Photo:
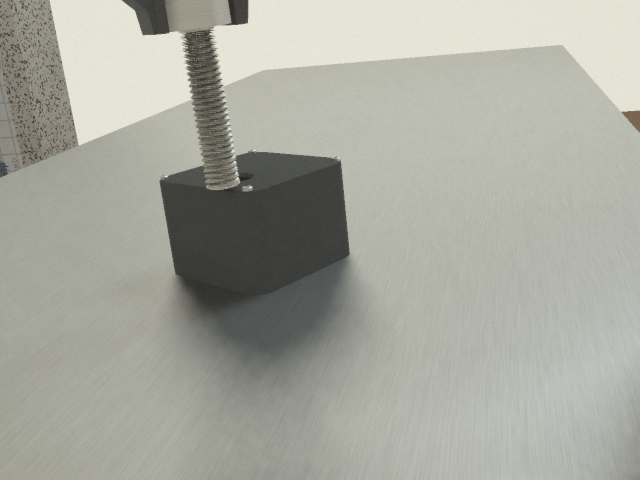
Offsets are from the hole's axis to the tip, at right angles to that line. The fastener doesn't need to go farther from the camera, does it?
Yes, it does.
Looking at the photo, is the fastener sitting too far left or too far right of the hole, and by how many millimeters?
Too far left, 7.4 mm
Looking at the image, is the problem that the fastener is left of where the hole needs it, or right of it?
It's left of it.
